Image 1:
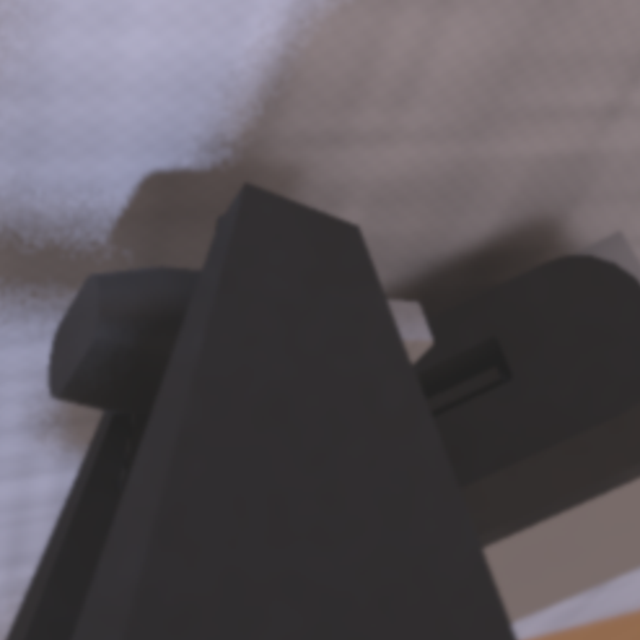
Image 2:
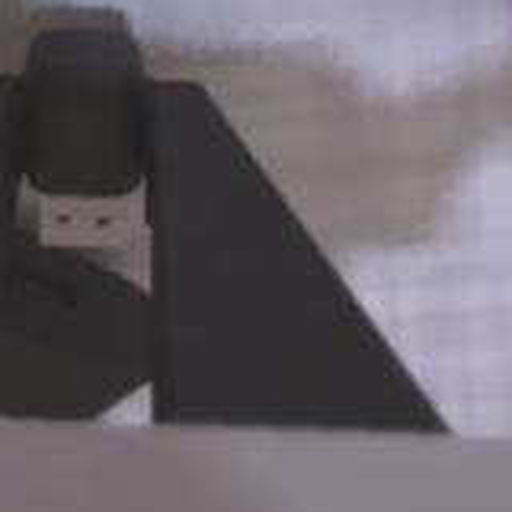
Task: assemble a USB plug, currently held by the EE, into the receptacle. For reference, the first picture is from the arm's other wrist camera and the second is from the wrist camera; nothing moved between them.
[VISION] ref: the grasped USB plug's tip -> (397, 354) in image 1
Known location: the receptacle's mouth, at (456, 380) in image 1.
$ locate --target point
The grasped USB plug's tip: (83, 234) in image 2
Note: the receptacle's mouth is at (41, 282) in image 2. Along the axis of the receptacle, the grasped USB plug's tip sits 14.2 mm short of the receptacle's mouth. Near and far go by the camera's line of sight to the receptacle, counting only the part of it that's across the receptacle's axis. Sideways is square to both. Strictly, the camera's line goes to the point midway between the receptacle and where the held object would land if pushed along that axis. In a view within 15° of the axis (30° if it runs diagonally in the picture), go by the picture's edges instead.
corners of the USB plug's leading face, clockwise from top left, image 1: (420, 301), (435, 342), (374, 406), (362, 365)
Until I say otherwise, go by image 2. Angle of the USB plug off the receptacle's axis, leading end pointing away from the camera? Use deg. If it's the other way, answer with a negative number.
19
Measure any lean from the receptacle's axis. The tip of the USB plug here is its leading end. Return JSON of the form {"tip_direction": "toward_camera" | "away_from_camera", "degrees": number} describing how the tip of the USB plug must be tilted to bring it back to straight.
{"tip_direction": "toward_camera", "degrees": 19}
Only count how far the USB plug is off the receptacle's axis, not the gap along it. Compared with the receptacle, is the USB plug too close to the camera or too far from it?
Too close
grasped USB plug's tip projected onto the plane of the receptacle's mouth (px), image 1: (443, 392)
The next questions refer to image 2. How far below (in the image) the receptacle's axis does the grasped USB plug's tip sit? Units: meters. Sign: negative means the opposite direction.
-0.0012
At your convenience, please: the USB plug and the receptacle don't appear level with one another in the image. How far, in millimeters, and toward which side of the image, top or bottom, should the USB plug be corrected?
Toward the bottom, 1.2 mm
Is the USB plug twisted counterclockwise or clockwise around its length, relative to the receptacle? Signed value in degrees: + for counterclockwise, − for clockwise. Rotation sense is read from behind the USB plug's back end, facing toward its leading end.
1
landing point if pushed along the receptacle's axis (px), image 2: (30, 281)
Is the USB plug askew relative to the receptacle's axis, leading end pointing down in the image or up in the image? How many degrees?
down, 28 degrees
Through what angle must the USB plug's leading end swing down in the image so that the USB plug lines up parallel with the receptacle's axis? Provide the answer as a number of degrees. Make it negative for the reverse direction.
-28
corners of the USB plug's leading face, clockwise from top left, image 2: (42, 220), (127, 223), (126, 249), (39, 246)
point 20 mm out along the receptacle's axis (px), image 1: (390, 322)
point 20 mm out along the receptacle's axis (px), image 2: (119, 216)
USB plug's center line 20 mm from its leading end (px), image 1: (225, 345)
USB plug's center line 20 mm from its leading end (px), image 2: (84, 134)
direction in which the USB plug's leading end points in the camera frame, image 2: [-0.03, 0.76, 0.65]
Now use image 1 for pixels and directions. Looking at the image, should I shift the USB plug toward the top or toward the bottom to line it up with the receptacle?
Shift it toward the top of the image.
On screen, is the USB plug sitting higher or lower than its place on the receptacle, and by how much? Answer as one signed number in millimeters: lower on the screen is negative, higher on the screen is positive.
-1.1 mm
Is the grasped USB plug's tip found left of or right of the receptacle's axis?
left
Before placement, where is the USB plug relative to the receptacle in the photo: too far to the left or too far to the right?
It's too far to the left.
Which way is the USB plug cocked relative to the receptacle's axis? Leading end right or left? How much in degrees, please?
right, 33 degrees
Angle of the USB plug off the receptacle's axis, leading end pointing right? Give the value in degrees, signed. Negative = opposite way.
33
